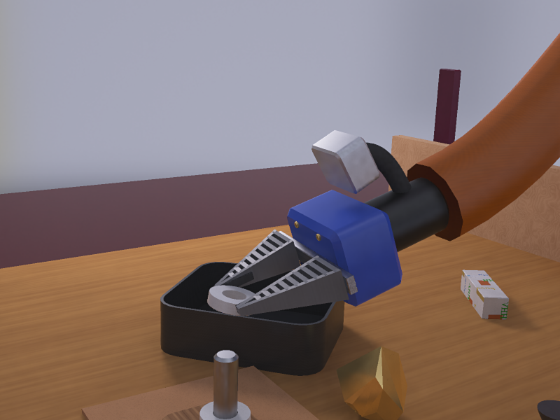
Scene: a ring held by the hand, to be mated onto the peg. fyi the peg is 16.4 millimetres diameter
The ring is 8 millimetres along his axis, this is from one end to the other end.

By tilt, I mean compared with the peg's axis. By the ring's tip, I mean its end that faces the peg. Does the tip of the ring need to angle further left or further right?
Further right
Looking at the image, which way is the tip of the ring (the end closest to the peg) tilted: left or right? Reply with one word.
left
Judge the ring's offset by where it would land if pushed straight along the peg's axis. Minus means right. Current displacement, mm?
-3.5 mm
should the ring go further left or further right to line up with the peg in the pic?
further left
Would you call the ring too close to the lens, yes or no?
No
